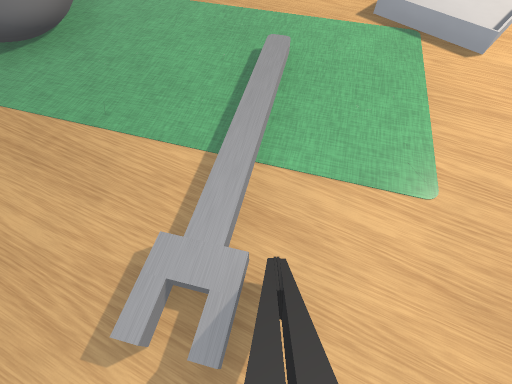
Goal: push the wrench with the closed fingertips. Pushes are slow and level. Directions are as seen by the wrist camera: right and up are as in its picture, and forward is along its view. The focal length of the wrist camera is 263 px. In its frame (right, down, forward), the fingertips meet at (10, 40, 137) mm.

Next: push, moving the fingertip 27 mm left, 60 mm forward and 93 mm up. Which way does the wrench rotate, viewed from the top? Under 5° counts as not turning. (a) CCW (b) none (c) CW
b

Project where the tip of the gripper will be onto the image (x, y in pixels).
(233, 121)

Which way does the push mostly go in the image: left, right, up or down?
up

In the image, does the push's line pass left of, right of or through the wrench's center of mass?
Through it
